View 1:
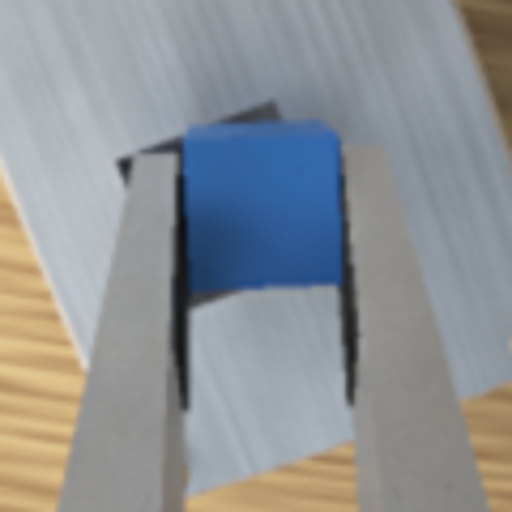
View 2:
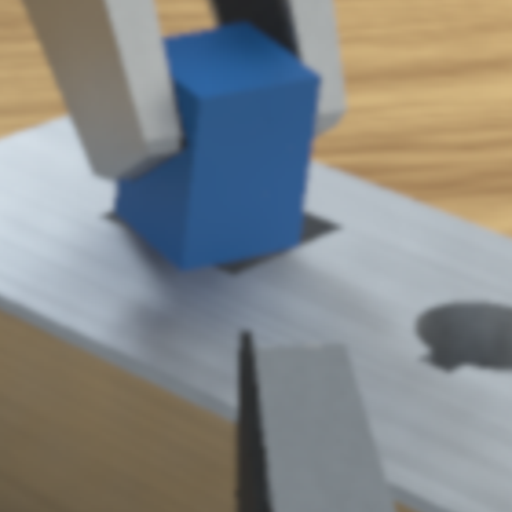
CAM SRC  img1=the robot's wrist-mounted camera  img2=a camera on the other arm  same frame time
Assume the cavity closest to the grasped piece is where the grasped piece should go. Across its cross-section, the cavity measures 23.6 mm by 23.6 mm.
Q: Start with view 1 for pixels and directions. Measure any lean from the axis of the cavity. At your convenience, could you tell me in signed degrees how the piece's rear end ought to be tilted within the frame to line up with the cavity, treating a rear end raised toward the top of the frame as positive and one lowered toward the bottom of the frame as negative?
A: -3.0°
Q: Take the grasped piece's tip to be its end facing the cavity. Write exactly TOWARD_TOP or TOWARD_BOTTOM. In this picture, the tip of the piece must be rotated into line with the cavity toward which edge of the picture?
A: TOWARD_TOP
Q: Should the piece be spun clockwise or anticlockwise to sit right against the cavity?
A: anticlockwise
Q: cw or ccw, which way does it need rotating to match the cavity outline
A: ccw
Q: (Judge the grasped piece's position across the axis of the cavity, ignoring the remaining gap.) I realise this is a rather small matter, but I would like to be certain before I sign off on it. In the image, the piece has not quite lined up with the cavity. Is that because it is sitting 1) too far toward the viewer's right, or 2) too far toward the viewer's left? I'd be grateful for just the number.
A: 1
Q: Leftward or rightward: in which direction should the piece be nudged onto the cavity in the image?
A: Leftward
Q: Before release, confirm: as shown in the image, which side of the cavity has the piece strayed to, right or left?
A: Right
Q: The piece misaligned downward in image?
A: No
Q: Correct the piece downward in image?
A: Yes
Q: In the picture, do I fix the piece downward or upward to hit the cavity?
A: Fix it downward in the picture.
